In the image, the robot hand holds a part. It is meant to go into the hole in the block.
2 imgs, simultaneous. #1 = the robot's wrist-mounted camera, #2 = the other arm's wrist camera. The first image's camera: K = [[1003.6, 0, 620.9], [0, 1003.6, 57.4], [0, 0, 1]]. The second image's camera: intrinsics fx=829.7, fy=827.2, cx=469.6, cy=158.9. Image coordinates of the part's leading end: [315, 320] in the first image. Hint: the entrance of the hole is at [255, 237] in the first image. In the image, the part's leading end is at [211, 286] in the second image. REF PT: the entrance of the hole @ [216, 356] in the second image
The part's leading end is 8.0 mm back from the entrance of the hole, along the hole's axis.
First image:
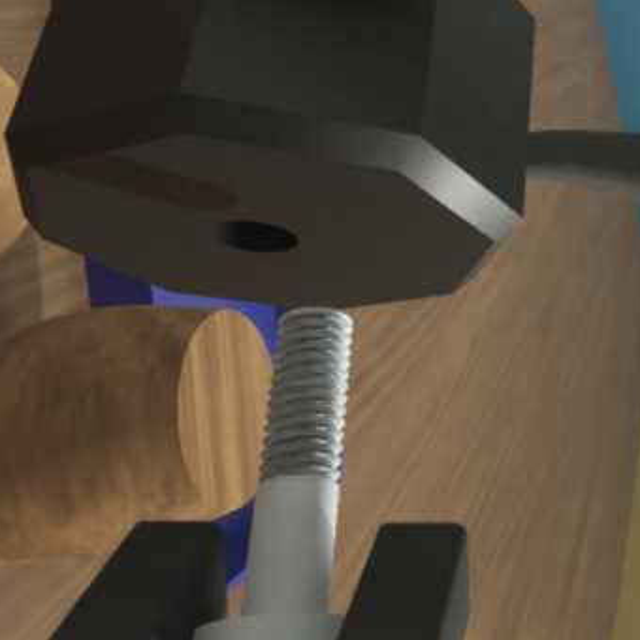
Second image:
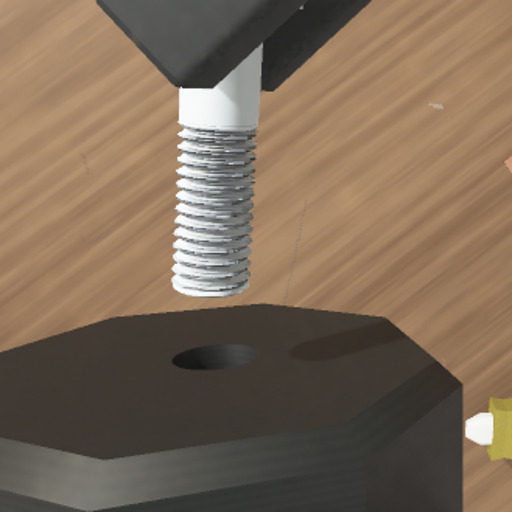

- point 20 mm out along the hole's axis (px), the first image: [203, 480]
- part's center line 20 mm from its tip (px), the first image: [287, 591]
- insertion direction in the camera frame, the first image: [0.01, -0.85, 0.53]
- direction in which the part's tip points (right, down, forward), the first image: [-0.08, -0.79, 0.61]
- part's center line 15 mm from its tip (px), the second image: [220, 98]
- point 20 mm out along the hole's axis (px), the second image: [211, 131]
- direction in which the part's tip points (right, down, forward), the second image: [-0.10, 0.98, 0.16]
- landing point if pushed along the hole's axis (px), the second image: [213, 384]
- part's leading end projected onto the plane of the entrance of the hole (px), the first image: [331, 229]
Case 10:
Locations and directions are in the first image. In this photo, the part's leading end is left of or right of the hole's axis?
right
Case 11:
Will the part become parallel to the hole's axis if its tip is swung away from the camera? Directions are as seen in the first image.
no
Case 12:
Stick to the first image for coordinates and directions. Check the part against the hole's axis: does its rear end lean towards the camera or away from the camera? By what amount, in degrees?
towards, 7°
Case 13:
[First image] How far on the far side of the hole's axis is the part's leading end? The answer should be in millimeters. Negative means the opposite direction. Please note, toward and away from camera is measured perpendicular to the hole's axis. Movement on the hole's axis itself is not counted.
-4
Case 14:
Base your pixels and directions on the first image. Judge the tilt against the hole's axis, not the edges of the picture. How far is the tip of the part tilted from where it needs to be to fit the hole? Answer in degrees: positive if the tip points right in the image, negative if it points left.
-3°
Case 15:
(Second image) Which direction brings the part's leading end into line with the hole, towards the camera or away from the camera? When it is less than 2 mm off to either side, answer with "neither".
away
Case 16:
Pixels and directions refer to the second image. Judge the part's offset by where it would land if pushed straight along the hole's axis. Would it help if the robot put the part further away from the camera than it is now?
Yes
